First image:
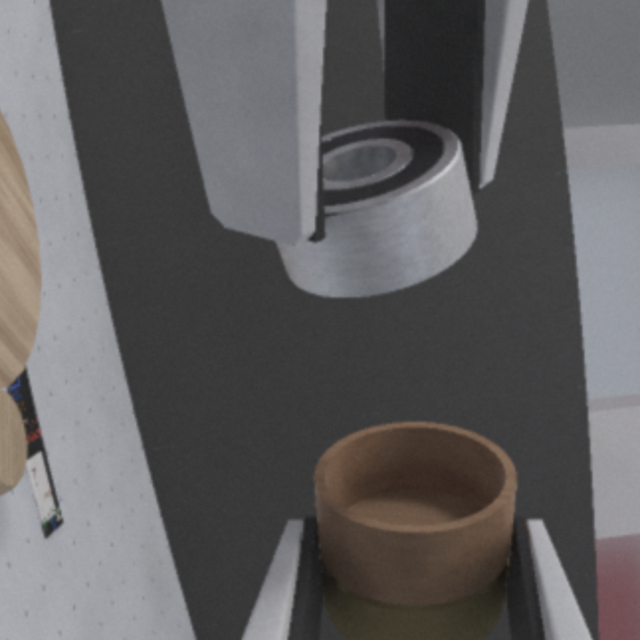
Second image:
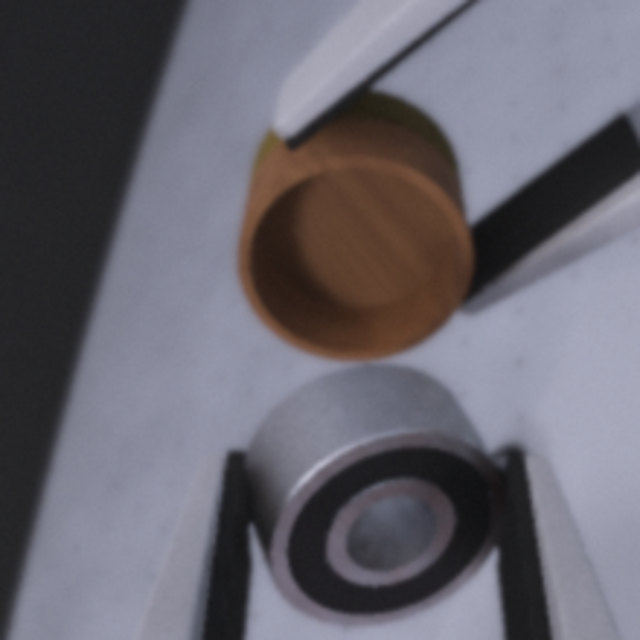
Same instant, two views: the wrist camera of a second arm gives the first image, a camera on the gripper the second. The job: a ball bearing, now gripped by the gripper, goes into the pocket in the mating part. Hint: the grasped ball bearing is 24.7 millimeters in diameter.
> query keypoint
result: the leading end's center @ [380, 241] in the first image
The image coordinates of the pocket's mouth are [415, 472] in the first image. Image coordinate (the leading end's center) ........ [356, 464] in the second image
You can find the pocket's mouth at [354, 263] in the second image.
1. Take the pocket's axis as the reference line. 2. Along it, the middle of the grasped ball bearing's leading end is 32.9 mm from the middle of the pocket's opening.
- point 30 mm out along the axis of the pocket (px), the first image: [416, 271]
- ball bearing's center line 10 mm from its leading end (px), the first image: [361, 173]
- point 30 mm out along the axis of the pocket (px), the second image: [352, 402]
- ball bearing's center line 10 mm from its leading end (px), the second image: [387, 525]
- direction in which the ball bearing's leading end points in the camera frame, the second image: [-0.30, -0.66, 0.69]
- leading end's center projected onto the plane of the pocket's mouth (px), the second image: [358, 304]
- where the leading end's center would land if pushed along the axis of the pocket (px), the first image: [383, 458]
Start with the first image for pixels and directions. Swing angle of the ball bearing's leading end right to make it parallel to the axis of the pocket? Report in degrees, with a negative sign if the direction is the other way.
-12.4
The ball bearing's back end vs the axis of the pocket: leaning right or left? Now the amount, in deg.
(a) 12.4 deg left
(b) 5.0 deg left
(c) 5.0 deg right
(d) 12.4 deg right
a
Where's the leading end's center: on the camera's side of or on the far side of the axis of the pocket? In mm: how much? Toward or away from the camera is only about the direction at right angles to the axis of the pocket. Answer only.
far side, 4 mm
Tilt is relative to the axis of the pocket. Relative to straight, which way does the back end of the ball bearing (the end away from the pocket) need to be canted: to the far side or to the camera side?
Far side
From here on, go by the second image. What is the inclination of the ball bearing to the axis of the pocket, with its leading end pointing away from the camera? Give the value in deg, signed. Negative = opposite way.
-0.8
